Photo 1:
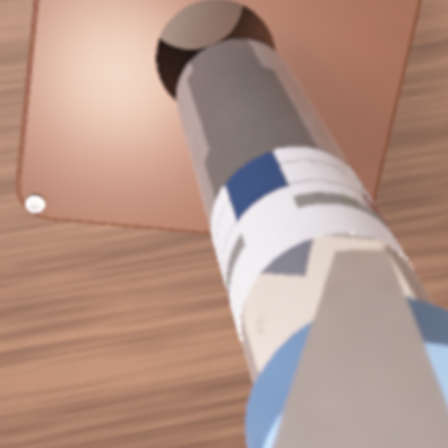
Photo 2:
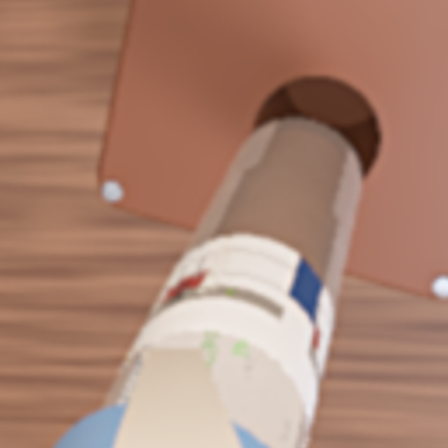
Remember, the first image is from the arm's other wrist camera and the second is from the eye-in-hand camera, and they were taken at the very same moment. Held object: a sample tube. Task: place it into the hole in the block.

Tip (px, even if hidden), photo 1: [237, 96]
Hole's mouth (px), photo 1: [216, 58]
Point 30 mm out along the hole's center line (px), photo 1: [231, 95]
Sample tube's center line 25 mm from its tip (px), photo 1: [253, 134]
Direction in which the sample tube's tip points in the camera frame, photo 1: [-0.24, -0.41, 0.88]
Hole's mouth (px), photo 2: [316, 138]
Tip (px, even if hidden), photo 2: [296, 179]
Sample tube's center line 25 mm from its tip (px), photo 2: [281, 220]
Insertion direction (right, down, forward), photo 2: [0.22, -0.43, 0.88]
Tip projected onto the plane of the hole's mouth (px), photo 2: [311, 137]
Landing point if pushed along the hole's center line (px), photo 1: [220, 58]

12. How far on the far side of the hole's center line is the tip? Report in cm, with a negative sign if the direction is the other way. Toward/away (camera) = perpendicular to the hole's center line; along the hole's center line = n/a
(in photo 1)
0.04

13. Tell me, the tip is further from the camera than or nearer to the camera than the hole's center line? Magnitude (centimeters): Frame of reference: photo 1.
0.04 cm further
